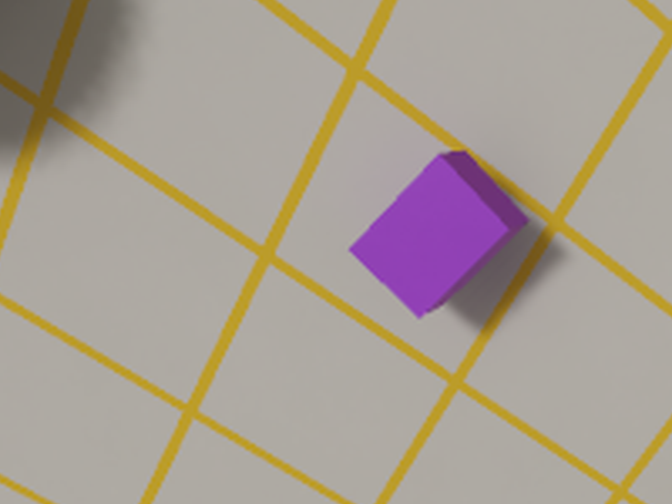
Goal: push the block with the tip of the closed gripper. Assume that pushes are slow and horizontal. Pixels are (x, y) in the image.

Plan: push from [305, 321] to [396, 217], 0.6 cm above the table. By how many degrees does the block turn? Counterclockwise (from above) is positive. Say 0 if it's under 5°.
-34
